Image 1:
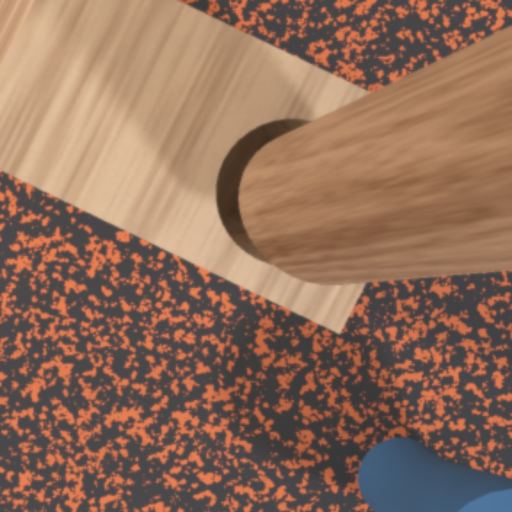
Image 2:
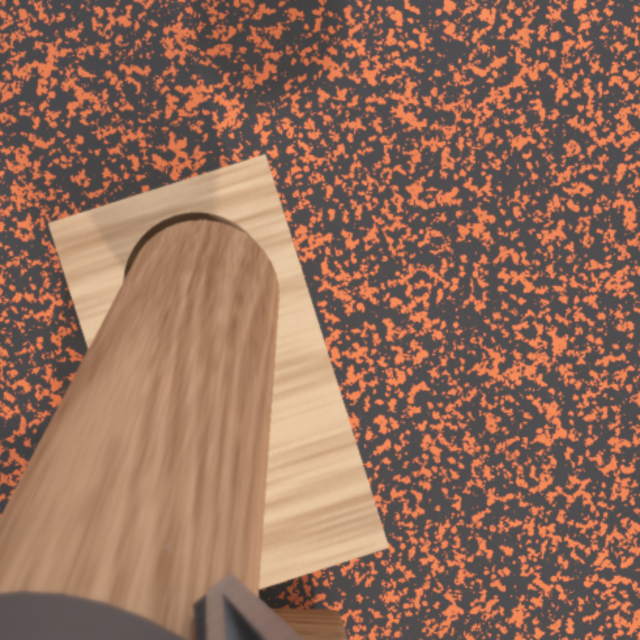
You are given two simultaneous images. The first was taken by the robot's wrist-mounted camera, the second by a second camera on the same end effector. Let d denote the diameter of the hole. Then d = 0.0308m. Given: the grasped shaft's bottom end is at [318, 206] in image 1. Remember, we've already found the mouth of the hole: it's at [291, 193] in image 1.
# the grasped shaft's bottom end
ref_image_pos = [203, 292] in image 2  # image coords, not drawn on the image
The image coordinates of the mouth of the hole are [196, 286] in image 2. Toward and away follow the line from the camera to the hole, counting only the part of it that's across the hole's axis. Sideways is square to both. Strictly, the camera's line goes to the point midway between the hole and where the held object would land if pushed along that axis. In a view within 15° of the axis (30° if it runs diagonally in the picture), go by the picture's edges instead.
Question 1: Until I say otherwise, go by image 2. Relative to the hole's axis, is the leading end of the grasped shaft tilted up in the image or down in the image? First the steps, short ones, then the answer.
Leading end at [203, 292]
50 mm back along its center line: [166, 421]
If it were straight, that would be at [229, 328]
The difference has a component of 96.9 px down in the image
At about 7.05 px/mm, that's 96.9 / 7.05 = 13.7 mm
Its rear end leans asin(13.7 / 50) = 16° that way, so its leading end points up in the image
=> up
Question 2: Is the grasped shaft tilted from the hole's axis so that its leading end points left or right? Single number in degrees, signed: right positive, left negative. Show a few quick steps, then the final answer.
Leading end at [203, 292]
50 mm back along its center line: [166, 421]
If it were straight, that would be at [229, 328]
The difference has a component of 62.2 px left
At about 7.06 px/mm, that's 62.2 / 7.06 = 8.8 mm
Its rear end leans asin(8.8 / 50) = 10° that way, so its leading end points right
=> +10
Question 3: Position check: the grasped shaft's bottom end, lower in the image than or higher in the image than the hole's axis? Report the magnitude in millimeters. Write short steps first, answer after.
Leading end at [203, 292], hole at [196, 286]
Gap along the axis ≈ 11.9 mm
Pushed straight in, it lands at [198, 286]
Its miss has a component of 0.6 px down in the image
Scale that way ≈ 4.8 px/mm
Offset = 0.6 / 4.8 = 0.1 mm
=> lower, 0.1 mm
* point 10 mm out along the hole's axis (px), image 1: [316, 203]
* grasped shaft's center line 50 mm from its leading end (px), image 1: [455, 169]
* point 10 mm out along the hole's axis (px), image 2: [200, 290]
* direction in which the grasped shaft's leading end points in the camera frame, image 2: [0.16, -0.29, 0.94]
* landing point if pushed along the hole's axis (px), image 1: [289, 194]
